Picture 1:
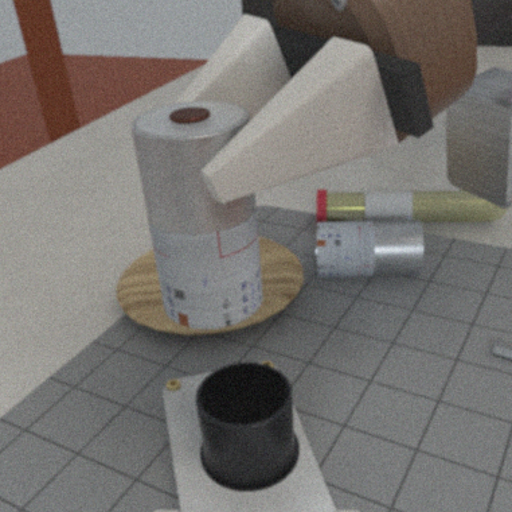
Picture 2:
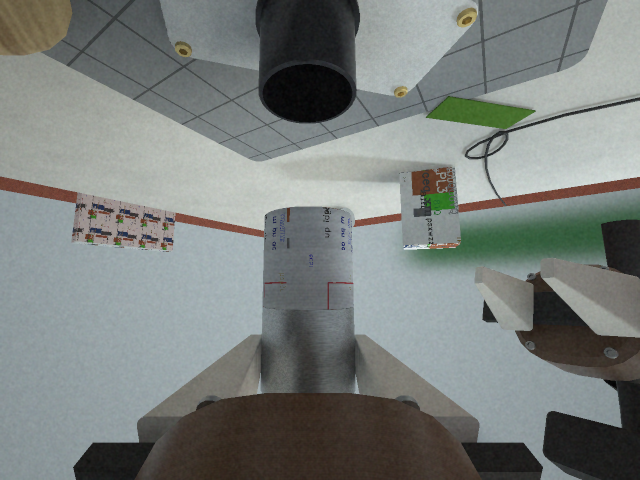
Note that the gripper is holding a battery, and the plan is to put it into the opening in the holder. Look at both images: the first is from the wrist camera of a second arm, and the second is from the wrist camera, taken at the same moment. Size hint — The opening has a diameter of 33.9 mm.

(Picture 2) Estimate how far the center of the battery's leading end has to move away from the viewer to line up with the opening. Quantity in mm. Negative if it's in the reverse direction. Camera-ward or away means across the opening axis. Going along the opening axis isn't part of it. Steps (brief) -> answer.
Picture 2: tip at (308, 217), opening at (307, 97)
Picture 1: tip at (213, 300), opening at (243, 392)
Let g be the gap along the axis, d the offset away from picture 2's camera, and s the offset to the right in picture 2
s ≈ 0.2 mm
In picture 2 it looks 41.1 mm out along the axis: 0.82 g + 0.57 d = 41.1
In picture 1 it looks -6.8 mm across the axis (right is positive): -0.92 d + 0.39 s = -6.8
Solving: g = 44.9 mm, d = 7.5 mm
Final answer: -7.5
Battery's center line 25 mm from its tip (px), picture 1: (205, 233)
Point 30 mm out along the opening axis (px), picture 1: (237, 328)
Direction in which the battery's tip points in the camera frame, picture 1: [0.07, 0.82, 0.57]
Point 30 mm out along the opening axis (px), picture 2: (307, 172)
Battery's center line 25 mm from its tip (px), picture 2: (308, 283)
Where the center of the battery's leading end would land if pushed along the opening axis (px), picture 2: (308, 109)
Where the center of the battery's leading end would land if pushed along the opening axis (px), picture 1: (226, 400)
